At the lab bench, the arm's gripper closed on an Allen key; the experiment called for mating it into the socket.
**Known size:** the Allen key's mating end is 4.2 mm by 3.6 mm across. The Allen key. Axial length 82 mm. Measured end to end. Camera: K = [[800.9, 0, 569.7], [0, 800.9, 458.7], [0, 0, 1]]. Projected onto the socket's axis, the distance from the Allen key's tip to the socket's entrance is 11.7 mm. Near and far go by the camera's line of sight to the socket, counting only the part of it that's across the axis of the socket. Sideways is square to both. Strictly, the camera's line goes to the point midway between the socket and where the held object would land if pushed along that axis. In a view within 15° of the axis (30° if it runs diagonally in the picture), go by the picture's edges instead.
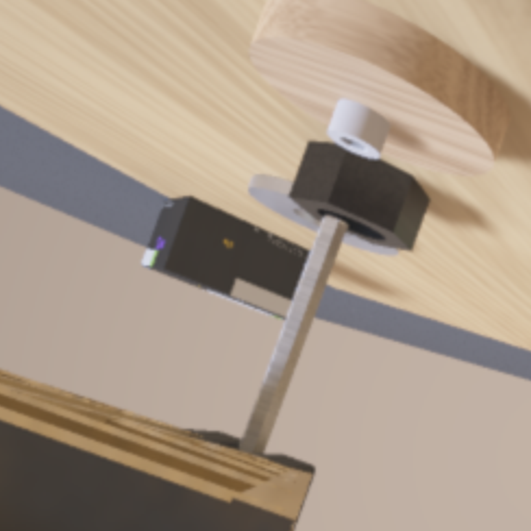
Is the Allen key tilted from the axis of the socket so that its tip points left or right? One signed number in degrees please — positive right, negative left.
0
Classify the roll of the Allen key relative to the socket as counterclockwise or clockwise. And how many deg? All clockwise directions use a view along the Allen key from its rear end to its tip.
Unclear from this view: probably between 22° clockwise and 14° counterclockwise. A closer look or another angle would help.
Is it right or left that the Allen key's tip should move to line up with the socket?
left
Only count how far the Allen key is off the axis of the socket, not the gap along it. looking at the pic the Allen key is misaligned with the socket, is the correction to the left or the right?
to the left
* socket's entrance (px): (353, 144)
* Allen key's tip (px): (336, 220)
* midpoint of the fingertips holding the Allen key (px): (253, 486)
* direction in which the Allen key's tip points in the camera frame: [0.35, -0.94, 0.00]
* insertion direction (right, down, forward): [0.34, -0.94, 0.00]
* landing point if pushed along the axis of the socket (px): (360, 152)
